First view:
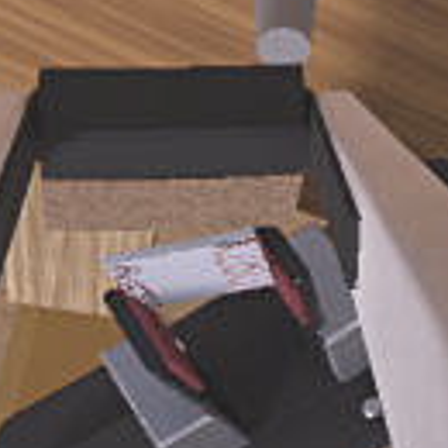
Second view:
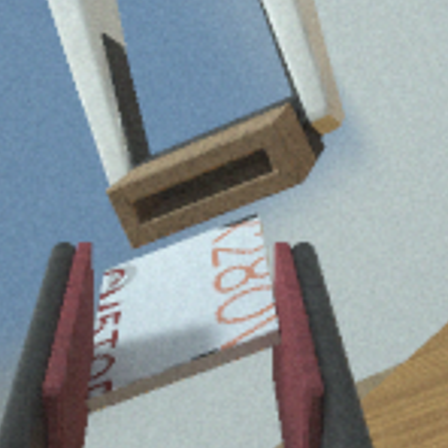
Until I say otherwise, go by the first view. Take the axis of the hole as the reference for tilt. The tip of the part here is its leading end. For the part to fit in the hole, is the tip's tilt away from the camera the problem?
No

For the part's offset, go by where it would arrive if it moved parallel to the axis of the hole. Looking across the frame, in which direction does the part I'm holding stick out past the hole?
To the right.

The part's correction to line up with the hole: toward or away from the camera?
Toward

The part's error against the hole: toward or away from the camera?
Away

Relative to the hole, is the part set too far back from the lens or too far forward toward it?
Too far back from the lens, 4 mm.

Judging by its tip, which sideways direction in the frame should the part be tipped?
Right

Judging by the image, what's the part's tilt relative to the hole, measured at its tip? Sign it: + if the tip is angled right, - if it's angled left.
-12°

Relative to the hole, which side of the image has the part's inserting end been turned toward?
Left
